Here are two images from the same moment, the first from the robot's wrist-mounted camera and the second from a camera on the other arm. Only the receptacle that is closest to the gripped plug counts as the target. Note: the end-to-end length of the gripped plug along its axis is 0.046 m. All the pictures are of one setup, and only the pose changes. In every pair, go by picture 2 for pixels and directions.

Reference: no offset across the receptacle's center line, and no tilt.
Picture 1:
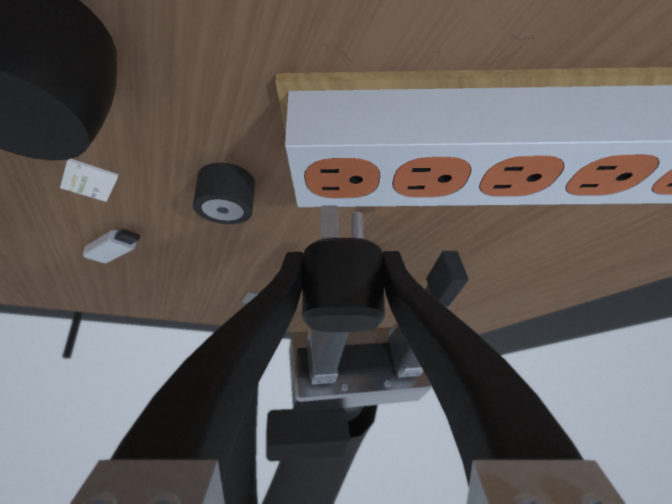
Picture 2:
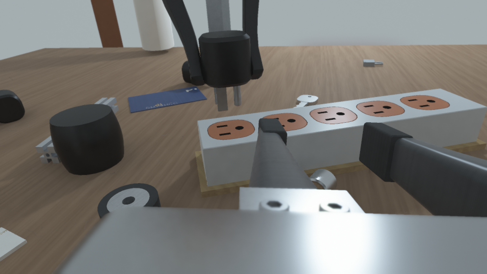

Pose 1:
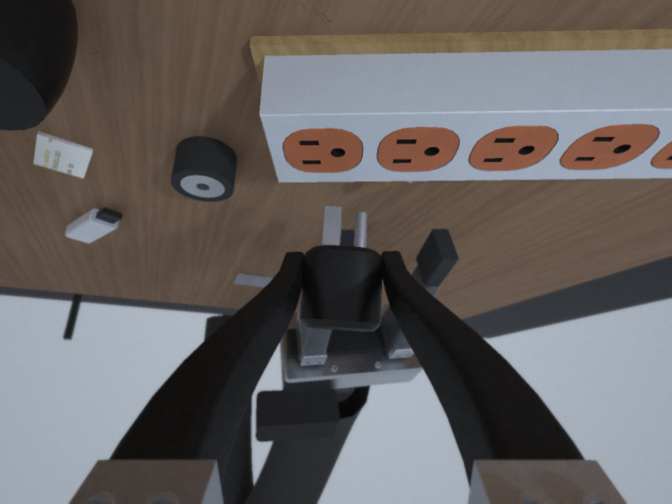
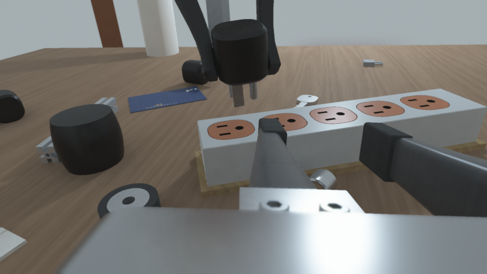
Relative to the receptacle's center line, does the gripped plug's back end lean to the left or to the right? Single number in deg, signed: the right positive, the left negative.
-2
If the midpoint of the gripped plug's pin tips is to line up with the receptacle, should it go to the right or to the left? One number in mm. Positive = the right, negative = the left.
-10.4
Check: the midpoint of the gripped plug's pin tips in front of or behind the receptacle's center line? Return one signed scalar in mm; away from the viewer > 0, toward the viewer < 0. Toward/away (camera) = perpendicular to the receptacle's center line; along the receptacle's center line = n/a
-6.2
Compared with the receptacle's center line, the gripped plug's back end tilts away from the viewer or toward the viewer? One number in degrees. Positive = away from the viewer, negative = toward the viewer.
-9
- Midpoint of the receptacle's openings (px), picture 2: x=230, y=129
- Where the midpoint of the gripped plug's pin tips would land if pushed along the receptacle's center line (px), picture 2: x=246, y=132
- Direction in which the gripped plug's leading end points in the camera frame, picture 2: [0.09, 0.80, 0.60]

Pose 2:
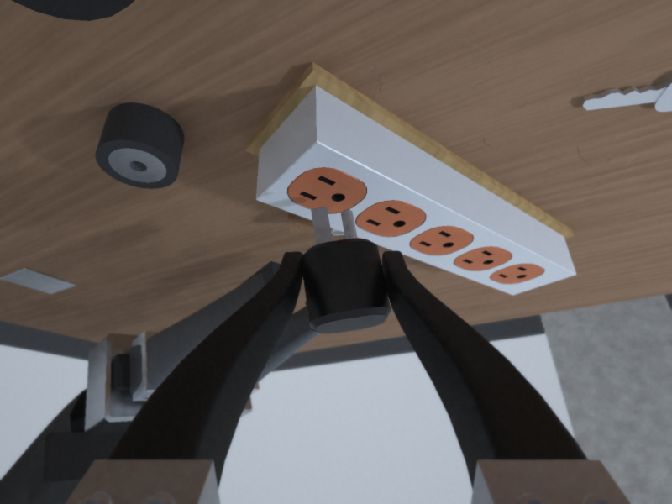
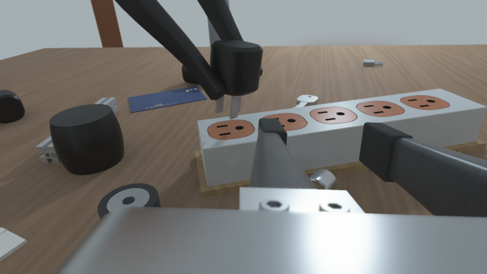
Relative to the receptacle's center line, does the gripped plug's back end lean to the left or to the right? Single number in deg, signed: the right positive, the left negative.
9
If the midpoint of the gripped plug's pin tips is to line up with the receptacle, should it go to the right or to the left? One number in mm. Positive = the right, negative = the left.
-0.9
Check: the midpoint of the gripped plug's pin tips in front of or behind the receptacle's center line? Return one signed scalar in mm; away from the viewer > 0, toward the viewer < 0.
1.6
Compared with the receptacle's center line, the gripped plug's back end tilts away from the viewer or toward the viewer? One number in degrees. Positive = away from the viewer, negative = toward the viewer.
1
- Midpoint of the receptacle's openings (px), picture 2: x=230, y=129
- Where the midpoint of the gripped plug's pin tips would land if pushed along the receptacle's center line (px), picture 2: x=232, y=127
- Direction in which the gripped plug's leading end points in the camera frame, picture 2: [-0.10, 0.90, 0.43]

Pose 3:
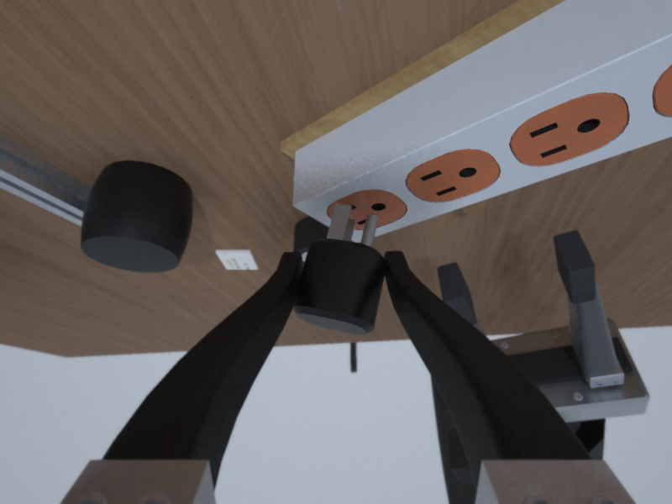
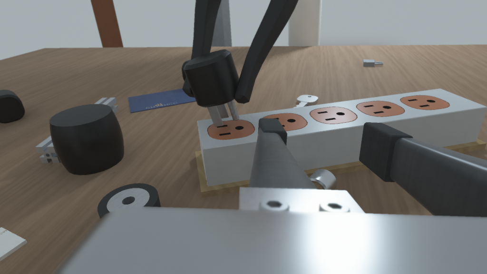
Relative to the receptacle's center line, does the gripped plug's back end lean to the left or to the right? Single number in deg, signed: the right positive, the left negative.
-14
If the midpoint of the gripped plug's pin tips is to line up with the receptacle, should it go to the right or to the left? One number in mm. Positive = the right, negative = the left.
0.9
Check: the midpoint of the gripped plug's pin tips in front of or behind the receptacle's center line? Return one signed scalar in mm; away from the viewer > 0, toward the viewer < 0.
5.7
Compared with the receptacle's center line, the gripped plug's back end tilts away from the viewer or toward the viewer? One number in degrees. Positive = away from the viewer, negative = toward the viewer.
2
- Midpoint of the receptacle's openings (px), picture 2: x=230, y=129
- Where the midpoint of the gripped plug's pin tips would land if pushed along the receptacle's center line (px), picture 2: x=229, y=125
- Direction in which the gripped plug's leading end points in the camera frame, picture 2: [0.30, 0.86, 0.42]

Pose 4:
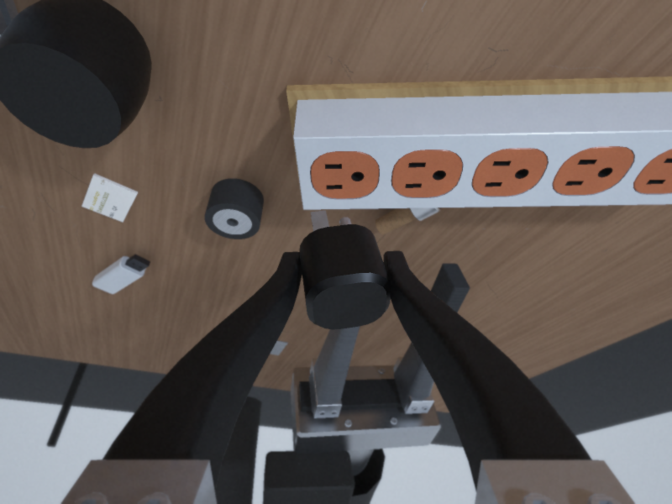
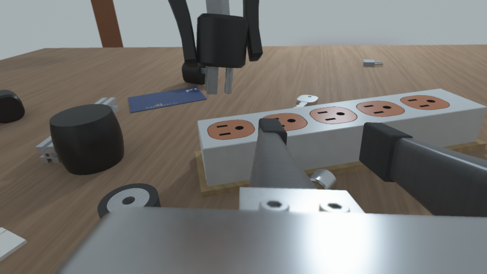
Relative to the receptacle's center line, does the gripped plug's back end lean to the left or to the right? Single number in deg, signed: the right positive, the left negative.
8
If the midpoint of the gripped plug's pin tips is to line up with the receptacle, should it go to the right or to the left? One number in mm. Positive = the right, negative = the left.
5.9
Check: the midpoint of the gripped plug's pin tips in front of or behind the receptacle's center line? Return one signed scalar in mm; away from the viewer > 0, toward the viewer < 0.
-1.7
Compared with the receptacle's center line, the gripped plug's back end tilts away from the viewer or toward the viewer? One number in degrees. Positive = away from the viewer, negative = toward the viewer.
10
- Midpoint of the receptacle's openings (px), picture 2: x=230, y=129
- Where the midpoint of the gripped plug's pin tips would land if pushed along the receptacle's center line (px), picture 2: x=222, y=130
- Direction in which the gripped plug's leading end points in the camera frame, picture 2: [-0.08, 0.95, 0.30]
